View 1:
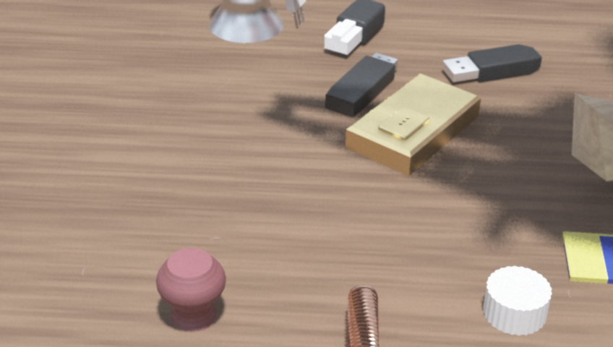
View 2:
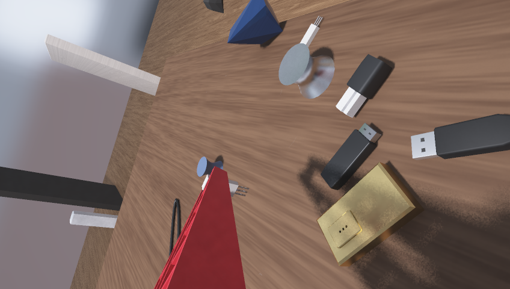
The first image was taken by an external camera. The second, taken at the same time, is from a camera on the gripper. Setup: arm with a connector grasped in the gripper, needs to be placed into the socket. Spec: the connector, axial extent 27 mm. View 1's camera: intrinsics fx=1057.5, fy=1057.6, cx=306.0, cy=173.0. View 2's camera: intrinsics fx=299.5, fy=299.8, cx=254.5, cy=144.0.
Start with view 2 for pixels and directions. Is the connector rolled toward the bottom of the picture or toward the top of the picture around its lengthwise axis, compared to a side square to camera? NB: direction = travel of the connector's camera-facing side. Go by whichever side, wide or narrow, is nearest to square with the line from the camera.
down
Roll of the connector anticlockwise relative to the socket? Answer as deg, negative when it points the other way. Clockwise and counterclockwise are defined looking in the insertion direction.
+11
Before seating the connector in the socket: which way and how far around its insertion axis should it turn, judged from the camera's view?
clockwise 11°
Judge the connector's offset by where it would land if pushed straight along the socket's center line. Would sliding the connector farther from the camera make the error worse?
Yes
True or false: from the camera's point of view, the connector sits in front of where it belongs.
False
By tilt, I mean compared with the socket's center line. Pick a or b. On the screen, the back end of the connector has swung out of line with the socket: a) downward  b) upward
b
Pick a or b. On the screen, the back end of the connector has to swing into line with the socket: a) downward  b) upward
a
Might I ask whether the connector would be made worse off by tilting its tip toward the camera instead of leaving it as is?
Yes
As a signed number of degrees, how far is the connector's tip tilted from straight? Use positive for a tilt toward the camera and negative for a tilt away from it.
+10°
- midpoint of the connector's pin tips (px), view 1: (300, 24)
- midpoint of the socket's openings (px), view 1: (404, 121)
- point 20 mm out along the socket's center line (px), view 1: (407, 77)
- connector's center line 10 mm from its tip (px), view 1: (295, 0)
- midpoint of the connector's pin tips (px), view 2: (247, 192)
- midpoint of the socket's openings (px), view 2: (343, 229)
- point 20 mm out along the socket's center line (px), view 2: (318, 225)
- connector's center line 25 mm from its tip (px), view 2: (207, 182)
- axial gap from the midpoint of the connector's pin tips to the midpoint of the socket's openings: 40.0 mm
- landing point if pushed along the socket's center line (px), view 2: (295, 201)
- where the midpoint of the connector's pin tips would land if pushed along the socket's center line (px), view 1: (299, 113)
